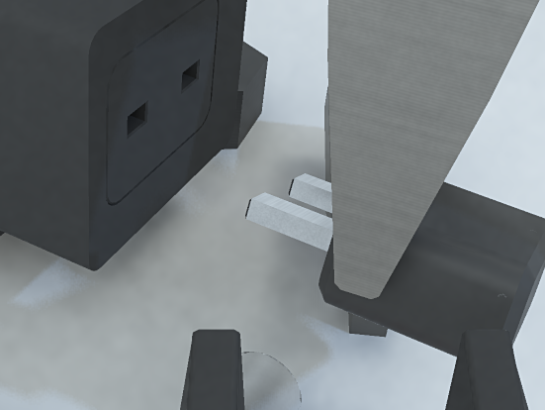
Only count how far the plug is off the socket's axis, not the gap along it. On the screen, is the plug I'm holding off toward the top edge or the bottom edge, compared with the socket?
bottom
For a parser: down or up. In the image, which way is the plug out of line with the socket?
down
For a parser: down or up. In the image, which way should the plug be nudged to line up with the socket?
up
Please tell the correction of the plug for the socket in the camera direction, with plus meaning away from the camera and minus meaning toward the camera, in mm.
+13.4 mm
